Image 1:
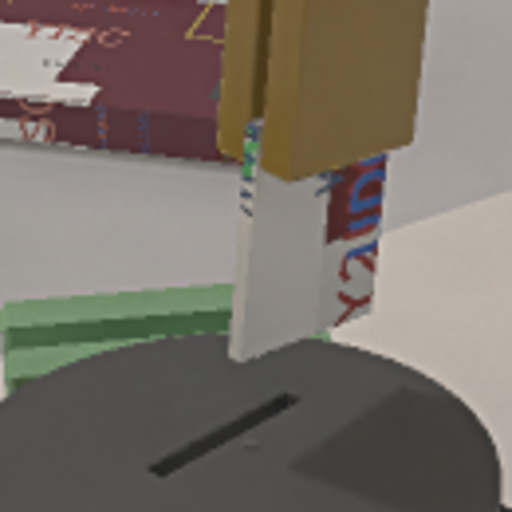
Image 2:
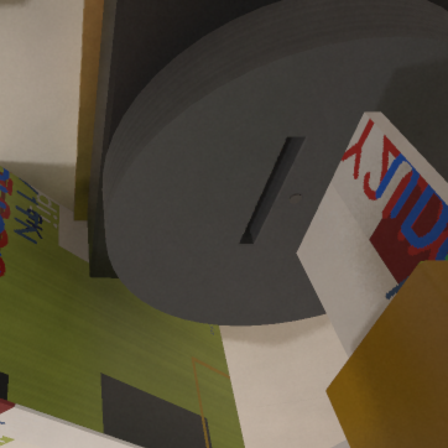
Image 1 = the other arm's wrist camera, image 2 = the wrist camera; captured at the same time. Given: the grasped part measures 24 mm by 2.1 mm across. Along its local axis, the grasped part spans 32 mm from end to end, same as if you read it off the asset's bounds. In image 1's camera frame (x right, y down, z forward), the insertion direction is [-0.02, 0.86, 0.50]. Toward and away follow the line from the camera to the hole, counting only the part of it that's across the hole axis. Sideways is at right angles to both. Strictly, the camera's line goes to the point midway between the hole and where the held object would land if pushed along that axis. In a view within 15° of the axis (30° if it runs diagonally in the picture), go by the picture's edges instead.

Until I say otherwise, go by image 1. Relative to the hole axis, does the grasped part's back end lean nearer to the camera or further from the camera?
Further
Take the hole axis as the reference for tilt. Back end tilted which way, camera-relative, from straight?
Away from the camera.
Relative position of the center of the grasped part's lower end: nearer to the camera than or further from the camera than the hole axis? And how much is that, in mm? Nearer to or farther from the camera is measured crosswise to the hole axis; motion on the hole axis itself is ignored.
Further, 6 mm
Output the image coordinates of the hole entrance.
(225, 432)
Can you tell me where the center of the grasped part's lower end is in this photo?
(301, 335)
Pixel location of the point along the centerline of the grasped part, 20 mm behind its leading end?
(314, 193)
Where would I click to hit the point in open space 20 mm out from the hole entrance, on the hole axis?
(220, 298)
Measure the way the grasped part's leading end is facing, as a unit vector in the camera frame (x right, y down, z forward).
[-0.12, 0.90, 0.42]
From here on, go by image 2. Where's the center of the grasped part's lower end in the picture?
(333, 190)
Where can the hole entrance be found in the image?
(269, 197)
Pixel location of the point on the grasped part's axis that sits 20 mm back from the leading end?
(397, 289)
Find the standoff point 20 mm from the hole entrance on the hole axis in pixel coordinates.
(300, 288)
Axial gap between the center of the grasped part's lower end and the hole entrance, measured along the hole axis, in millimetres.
11 mm
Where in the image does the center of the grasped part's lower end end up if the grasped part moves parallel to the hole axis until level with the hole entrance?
(311, 143)
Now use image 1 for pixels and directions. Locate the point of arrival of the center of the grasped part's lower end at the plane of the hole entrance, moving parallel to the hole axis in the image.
(303, 405)
